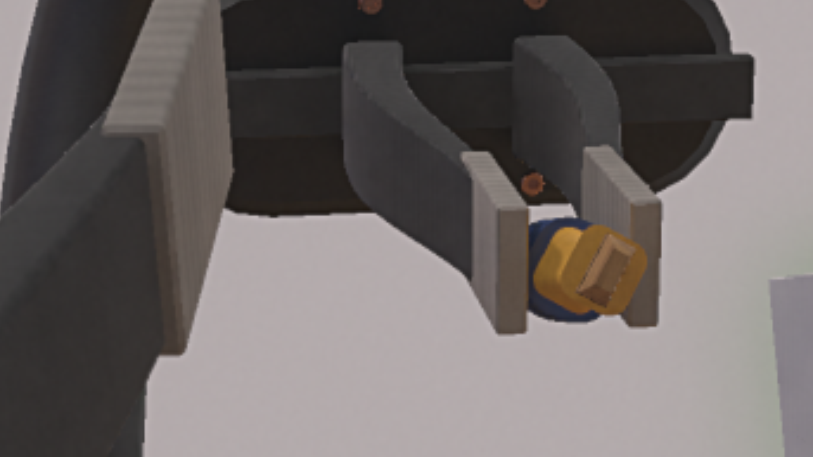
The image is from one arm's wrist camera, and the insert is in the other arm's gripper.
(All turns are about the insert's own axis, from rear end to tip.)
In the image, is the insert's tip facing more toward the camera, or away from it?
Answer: Toward

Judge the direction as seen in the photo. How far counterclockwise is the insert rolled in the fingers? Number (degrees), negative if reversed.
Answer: -31

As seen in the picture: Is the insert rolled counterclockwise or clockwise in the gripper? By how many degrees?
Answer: Clockwise, 31°
